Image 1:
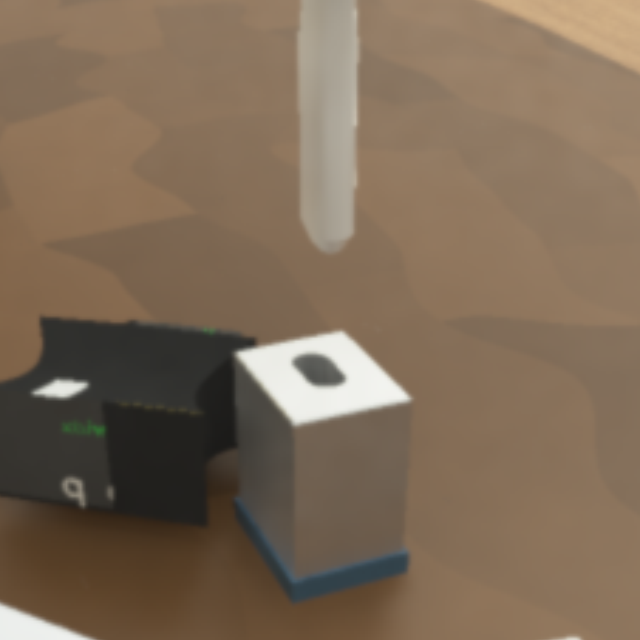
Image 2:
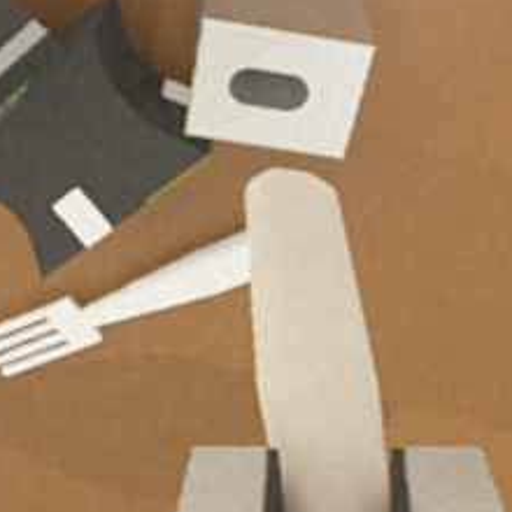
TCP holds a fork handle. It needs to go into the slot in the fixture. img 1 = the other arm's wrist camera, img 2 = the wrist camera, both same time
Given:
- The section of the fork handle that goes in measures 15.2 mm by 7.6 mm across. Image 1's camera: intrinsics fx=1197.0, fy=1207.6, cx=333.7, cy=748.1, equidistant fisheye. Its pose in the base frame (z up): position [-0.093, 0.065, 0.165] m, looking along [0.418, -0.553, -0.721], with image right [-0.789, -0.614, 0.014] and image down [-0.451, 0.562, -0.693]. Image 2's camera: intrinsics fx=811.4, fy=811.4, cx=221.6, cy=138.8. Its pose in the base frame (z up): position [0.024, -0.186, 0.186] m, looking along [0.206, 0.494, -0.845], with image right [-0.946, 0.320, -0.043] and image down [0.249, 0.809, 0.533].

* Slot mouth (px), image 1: (318, 369)
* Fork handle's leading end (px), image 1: (326, 242)
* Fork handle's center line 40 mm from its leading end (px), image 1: (328, 49)
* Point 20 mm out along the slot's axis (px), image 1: (319, 283)
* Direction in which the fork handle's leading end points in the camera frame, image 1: [-0.01, 0.64, 0.77]
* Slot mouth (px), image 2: (268, 90)
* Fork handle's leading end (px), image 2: (289, 181)
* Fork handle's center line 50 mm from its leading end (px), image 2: (326, 445)
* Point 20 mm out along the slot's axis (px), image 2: (269, 144)
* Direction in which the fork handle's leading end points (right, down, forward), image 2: [-0.02, -0.57, 0.82]
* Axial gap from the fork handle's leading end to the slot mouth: 3.02 cm
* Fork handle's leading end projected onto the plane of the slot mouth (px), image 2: (285, 93)
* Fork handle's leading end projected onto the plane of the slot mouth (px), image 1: (324, 376)

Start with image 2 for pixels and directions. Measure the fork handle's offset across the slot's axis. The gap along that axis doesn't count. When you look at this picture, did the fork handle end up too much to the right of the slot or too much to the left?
right

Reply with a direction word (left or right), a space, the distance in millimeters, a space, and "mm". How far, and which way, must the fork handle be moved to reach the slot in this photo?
left 3.2 mm

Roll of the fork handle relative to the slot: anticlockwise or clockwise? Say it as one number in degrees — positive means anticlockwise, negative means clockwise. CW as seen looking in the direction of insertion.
-3

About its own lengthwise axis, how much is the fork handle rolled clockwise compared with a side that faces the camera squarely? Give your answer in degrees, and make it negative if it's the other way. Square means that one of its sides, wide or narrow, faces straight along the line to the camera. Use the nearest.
21

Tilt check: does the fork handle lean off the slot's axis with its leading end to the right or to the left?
Left

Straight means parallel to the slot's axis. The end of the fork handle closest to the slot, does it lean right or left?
It leans left.

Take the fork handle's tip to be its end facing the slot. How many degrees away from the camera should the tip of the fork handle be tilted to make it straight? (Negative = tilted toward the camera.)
3°

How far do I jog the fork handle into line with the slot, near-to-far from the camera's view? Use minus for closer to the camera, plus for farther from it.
-0.8 mm

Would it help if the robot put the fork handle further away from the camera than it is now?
No
